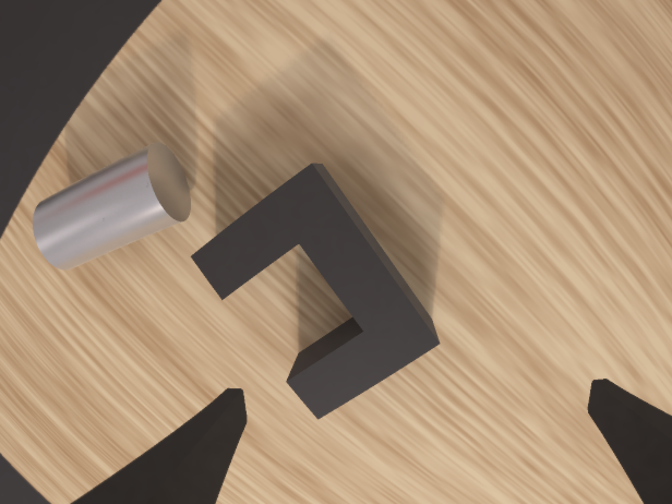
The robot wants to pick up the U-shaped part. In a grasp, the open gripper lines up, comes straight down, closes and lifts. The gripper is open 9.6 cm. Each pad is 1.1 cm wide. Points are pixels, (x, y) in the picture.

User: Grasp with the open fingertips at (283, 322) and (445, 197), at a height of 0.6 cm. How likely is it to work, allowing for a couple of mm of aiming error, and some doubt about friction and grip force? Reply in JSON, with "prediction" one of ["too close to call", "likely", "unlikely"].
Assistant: {"prediction": "likely"}
